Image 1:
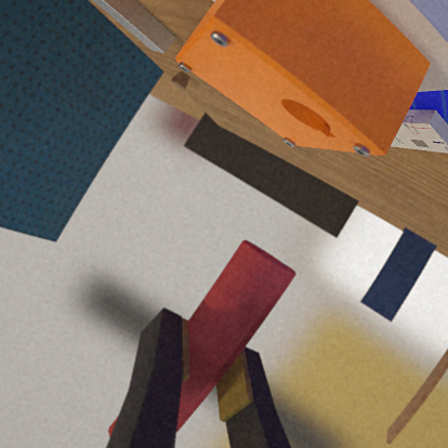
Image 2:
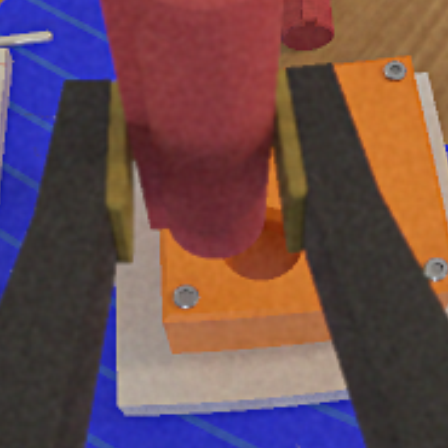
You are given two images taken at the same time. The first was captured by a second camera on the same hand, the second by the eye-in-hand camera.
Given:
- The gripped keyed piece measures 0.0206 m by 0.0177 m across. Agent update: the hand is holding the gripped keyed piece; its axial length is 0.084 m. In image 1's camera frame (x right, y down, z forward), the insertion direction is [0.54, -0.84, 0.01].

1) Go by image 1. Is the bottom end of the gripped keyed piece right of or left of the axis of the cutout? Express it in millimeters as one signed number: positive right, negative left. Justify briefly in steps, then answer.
Tip at (267, 254), cutout at (305, 115)
Gap along the axis ≈ 44.4 mm
Pushed straight in, it lands at (341, 134)
Its miss has a component of 39.9 px right
Scale that way ≈ 3.07 px/mm
Offset = 39.9 / 3.07 = 13.0 mm
So: +13.0
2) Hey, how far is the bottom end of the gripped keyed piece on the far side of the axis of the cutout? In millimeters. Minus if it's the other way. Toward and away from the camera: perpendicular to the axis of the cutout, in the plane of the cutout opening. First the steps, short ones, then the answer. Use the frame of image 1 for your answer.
Image 1: tip at (267, 254), cutout at (305, 115)
Image 2: tip at (215, 216), cutout at (261, 242)
Let g be the gap along the axis, d the offset away from image 1's camera, and s the offset to the right in image 1
s ≈ 13.0 mm
In image 1 it looks 41.5 mm out along the axis: 0.96 g + 0.28 d - 0.01 s = 41.5
In image 2 it looks 4.4 mm out along the axis: 0.32 g + 0.77 d - 0.55 s = 4.4
Solving: g = 44.4 mm, d = -3.4 mm
So: -3.4
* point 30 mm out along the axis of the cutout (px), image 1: (257, 193)
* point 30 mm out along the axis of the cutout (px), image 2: (265, 197)
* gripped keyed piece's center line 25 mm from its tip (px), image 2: (213, 163)
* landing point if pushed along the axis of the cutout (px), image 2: (218, 280)
